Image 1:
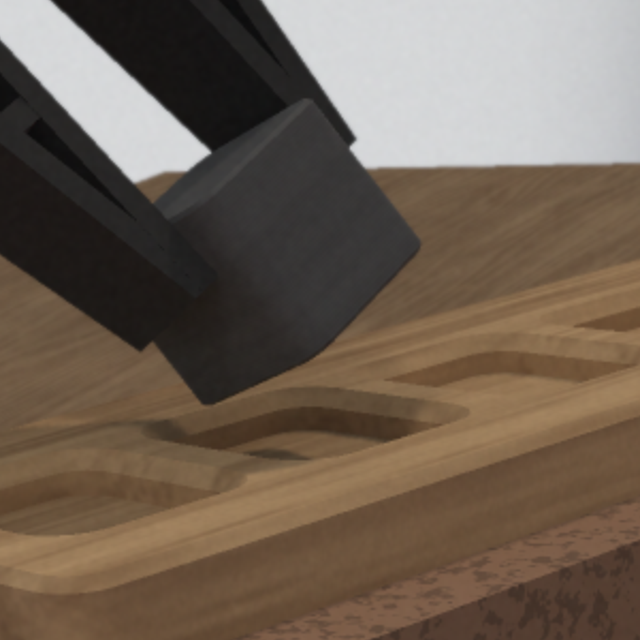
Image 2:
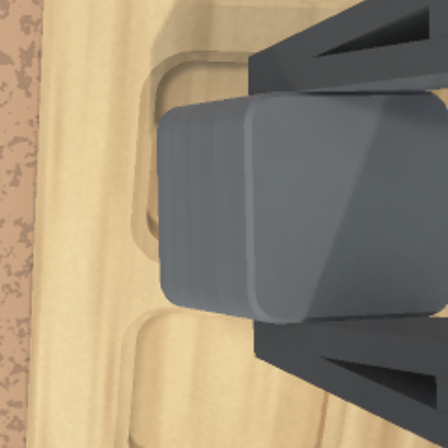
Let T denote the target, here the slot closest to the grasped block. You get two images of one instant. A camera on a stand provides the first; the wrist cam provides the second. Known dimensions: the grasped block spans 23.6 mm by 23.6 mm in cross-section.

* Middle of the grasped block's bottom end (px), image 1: (313, 327)
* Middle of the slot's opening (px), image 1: (304, 421)
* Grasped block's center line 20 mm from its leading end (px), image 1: (204, 186)
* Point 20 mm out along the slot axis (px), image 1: (293, 246)
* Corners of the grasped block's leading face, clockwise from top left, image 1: (308, 299), (428, 241), (319, 356), (200, 410)
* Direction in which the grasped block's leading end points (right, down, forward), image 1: [0.62, 0.78, 0.09]
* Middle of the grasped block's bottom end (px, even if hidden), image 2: (248, 204)
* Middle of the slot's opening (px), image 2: (257, 167)
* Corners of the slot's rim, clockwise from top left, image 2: (159, 64), (383, 72), (352, 266), (143, 253)
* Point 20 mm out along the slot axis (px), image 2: (274, 236)
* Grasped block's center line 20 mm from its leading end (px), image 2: (348, 205)
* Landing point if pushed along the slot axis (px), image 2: (240, 168)
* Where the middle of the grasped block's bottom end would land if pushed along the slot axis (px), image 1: (319, 422)
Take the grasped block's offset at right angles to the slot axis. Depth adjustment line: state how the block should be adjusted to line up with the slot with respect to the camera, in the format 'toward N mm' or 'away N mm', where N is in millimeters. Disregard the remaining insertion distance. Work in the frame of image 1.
away 1.1 mm
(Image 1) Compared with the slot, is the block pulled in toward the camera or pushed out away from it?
Pulled in
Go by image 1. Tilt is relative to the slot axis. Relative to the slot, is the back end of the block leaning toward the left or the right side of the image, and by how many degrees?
Toward the left side, 33 degrees
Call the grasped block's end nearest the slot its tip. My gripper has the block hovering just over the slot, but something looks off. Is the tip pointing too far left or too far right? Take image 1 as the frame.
Too far right.
